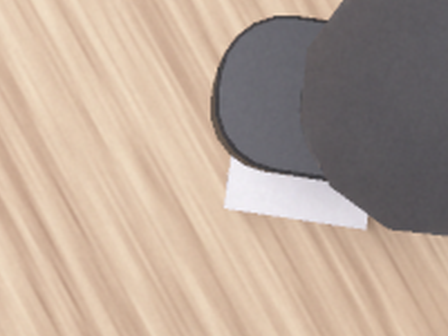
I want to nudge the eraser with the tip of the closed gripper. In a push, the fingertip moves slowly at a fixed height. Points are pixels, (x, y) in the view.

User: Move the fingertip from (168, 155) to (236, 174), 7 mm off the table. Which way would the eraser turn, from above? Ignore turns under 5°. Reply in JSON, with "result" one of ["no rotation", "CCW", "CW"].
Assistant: {"result": "no rotation"}
